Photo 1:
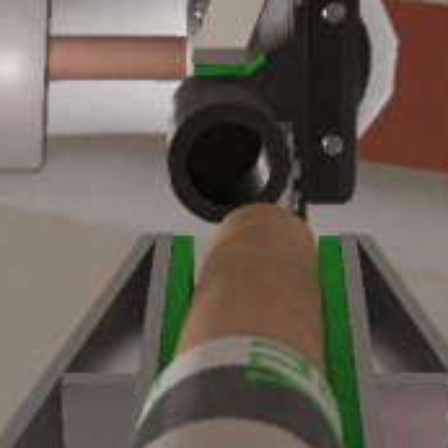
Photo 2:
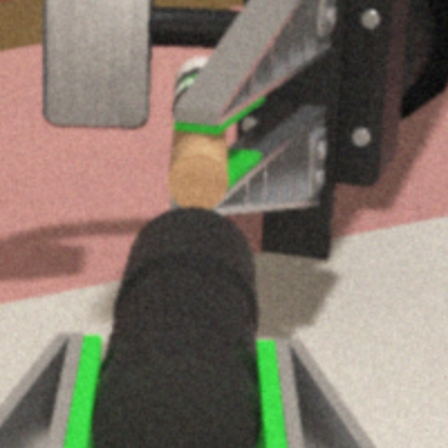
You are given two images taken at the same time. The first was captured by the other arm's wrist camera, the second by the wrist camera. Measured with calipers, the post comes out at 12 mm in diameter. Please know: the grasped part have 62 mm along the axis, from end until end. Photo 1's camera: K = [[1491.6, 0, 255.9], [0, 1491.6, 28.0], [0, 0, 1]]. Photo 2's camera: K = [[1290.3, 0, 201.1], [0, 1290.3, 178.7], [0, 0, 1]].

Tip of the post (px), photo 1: [262, 258]
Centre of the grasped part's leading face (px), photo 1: [229, 164]
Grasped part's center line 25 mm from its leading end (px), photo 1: [222, 140]
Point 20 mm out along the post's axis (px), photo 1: [267, 224]
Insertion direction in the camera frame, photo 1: [-0.03, 0.05, -1.00]
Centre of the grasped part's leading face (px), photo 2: [190, 268]
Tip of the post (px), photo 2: [198, 182]
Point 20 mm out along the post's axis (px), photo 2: [197, 214]
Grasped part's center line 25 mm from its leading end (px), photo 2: [185, 320]
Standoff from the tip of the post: 65 mm
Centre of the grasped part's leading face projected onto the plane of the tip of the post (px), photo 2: [195, 148]
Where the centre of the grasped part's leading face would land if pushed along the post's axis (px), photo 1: [199, 251]
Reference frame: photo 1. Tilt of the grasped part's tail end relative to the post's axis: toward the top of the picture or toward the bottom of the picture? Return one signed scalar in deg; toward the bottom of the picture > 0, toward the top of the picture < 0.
-1
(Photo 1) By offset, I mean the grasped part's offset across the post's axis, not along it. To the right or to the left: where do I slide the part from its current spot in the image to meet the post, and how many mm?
To the right, 7 mm
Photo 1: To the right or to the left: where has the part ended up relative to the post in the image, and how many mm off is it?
To the left, 7 mm
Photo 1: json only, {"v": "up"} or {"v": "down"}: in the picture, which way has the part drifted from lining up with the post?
{"v": "up"}
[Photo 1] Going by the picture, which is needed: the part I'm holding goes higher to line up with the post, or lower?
lower
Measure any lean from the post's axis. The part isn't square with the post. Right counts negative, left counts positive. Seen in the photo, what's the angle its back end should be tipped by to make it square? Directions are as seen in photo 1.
-5°
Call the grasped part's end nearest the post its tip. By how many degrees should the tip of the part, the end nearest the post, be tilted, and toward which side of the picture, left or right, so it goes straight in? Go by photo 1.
5° to the left
